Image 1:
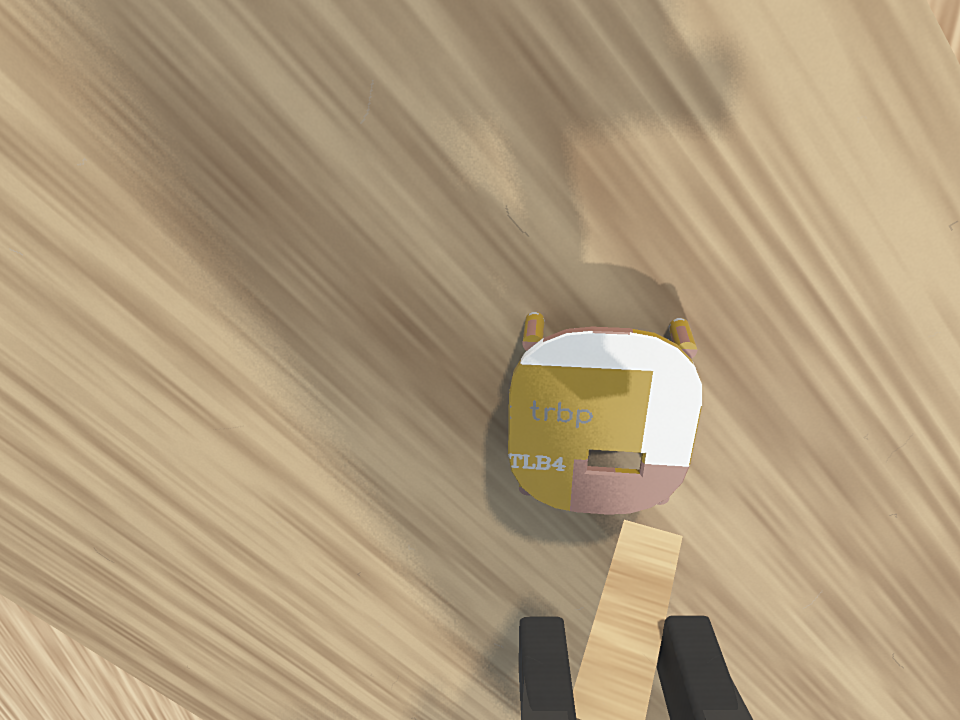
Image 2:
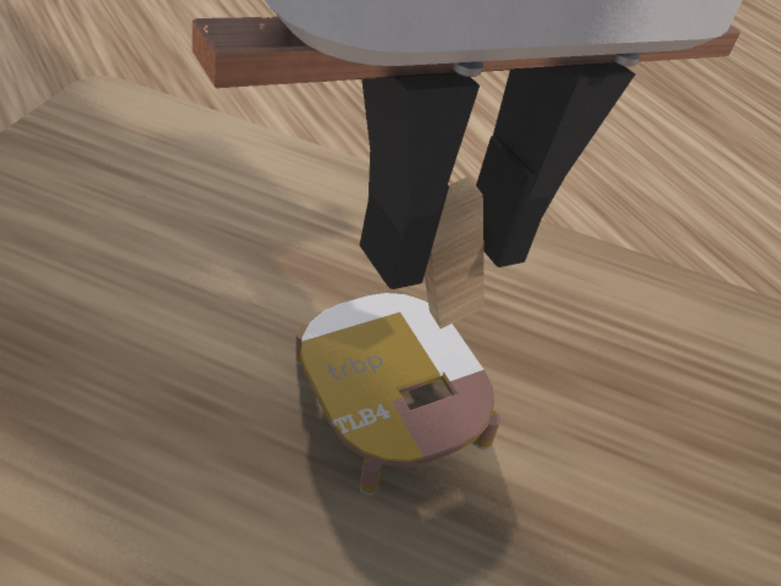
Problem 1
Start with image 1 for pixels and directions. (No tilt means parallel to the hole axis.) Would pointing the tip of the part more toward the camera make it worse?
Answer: Yes
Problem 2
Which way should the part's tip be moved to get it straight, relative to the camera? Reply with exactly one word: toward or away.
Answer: away
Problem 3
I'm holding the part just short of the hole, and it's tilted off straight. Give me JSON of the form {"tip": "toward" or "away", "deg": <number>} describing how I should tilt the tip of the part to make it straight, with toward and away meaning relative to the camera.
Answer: {"tip": "away", "deg": 2}
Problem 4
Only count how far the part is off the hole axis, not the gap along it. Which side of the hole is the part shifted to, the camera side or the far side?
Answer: The camera side, 1.8 mm.
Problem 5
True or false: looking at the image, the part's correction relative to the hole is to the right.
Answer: False
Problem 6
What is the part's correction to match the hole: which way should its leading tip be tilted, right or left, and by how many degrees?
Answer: Left, 17 degrees
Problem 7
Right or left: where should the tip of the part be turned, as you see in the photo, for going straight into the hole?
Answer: left
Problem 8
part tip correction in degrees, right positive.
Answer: -17
